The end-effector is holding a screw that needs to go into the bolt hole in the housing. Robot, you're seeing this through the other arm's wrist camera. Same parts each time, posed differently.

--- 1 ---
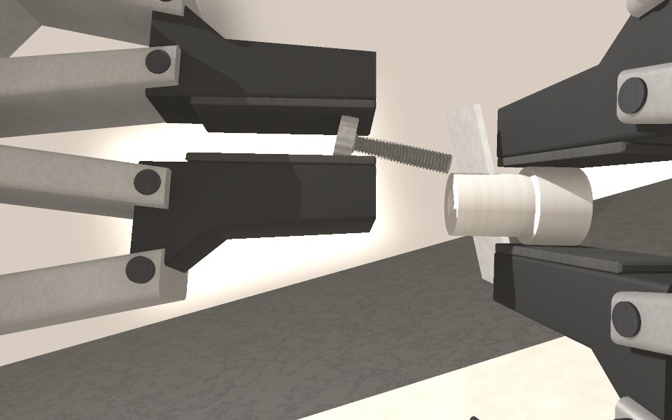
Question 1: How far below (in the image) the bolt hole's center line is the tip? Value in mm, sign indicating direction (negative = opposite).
-7.6
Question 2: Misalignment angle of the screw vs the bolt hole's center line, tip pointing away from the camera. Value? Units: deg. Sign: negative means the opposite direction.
-2
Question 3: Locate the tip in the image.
(449,164)

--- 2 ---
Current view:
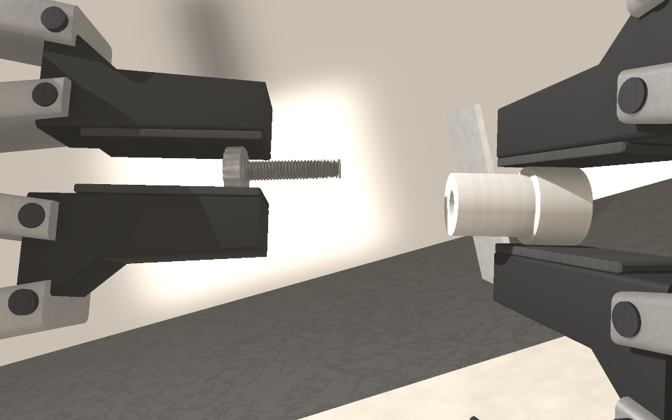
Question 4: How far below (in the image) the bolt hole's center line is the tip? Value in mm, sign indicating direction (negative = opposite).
-6.4
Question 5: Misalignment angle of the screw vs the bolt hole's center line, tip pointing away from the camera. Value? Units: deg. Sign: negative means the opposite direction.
-4
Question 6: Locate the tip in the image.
(340,168)

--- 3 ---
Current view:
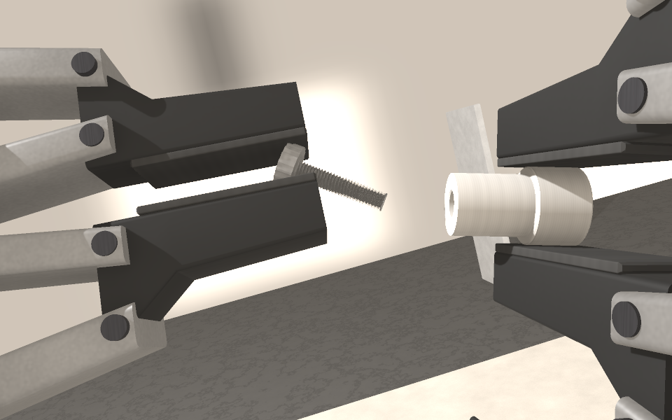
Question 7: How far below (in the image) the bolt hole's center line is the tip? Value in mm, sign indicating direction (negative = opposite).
-0.1
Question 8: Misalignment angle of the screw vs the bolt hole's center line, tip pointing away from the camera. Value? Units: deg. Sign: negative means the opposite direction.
-5
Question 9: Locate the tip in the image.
(384,202)
